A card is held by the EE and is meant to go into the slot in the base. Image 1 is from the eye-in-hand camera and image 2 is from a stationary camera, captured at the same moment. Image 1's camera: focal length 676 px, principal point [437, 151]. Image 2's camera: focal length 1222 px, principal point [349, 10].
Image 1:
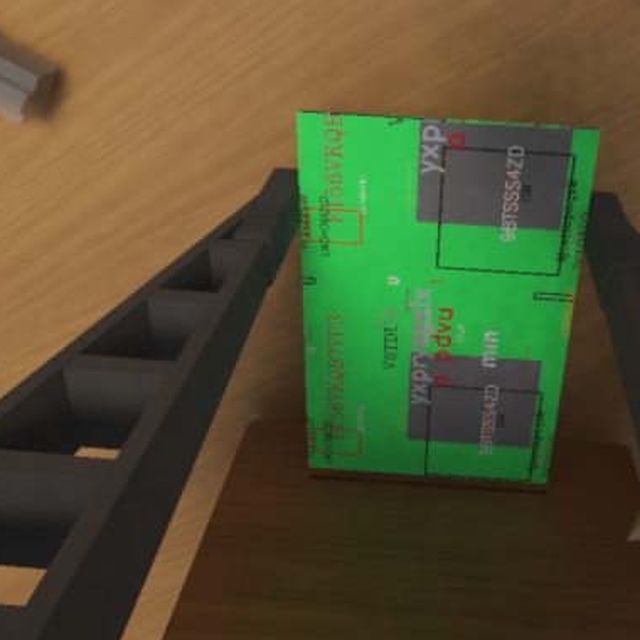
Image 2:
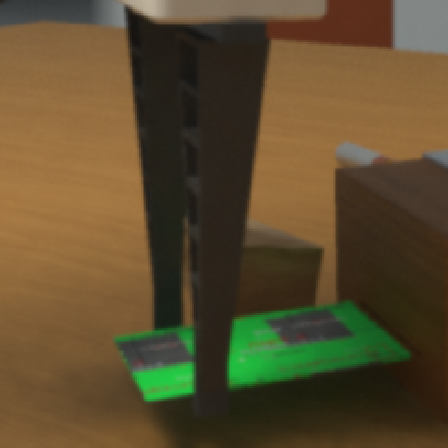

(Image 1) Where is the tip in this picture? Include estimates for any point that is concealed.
[427, 474]
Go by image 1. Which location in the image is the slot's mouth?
[426, 484]
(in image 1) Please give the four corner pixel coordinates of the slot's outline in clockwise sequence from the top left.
[314, 474], [540, 490], [540, 494], [312, 478]
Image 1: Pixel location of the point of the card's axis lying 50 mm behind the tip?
[438, 289]
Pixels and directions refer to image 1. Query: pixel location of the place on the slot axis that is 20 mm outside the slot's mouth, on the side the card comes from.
[430, 417]
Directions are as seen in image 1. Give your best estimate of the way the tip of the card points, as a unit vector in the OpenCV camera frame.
[-0.05, 0.92, 0.39]
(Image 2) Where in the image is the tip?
[379, 327]
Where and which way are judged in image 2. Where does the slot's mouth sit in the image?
[388, 326]
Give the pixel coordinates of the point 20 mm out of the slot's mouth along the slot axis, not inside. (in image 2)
[333, 335]
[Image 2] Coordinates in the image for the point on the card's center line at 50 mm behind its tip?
[238, 350]
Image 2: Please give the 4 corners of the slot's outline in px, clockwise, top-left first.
[359, 300], [420, 352], [420, 355], [359, 303]
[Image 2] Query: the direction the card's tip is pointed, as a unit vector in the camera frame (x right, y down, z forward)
[0.93, -0.06, 0.36]
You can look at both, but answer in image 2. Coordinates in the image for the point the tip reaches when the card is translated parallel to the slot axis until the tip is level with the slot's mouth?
[388, 326]
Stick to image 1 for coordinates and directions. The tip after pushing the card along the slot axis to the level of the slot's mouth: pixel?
[426, 484]
